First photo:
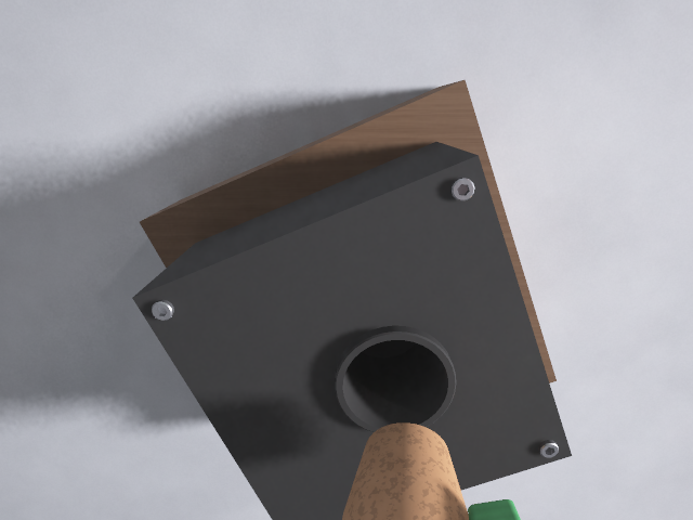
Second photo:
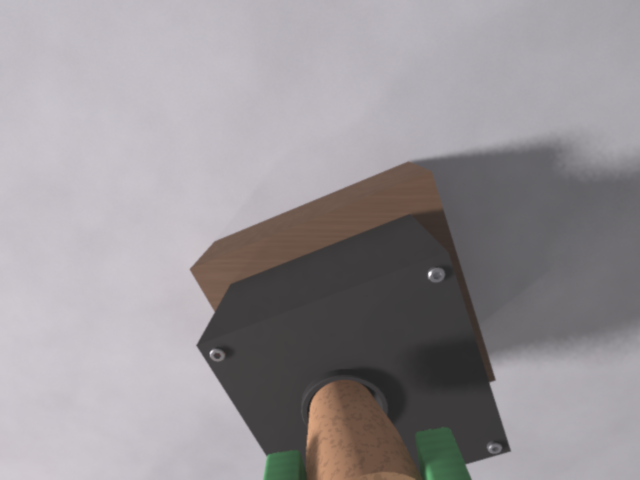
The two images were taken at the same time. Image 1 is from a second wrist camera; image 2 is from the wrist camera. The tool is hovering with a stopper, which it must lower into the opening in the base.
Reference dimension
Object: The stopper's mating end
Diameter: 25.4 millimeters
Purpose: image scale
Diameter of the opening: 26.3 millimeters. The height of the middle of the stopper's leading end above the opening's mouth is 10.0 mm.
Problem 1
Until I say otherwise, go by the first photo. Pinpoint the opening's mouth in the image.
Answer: (395, 386)
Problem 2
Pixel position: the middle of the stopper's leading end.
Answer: (406, 454)
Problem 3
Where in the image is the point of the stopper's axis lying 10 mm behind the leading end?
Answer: (406, 492)
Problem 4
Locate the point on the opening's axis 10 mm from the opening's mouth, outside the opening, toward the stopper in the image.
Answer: (400, 413)
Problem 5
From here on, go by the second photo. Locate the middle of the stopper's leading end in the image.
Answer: (341, 408)
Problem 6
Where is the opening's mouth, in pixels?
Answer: (344, 411)
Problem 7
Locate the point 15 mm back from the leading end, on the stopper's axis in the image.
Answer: (352, 448)
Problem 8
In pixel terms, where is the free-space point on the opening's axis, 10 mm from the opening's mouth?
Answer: (347, 436)
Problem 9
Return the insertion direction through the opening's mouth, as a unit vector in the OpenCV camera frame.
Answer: [0.00, -0.32, 0.95]
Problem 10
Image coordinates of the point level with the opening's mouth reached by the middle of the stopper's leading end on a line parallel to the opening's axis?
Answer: (339, 384)
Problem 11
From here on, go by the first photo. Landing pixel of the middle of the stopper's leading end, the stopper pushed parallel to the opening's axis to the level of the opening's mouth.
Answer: (401, 425)
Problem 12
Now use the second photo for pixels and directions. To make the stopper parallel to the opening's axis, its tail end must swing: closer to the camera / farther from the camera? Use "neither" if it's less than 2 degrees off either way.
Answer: farther
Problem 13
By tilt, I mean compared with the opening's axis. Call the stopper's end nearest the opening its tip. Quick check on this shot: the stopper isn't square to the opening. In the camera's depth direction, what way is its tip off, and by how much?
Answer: Away from the camera, 5°
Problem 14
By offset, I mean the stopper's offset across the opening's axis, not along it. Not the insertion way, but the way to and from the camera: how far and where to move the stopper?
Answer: 11.8 mm farther from the camera
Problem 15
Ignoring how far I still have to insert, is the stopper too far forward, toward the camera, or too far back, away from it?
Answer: It's too far forward.
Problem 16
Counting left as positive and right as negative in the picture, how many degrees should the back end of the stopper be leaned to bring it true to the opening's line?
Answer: 8°
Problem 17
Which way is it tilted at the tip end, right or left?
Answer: left
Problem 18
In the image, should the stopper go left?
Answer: No
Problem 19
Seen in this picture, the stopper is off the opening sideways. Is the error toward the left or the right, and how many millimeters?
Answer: Toward the left, 0.9 mm
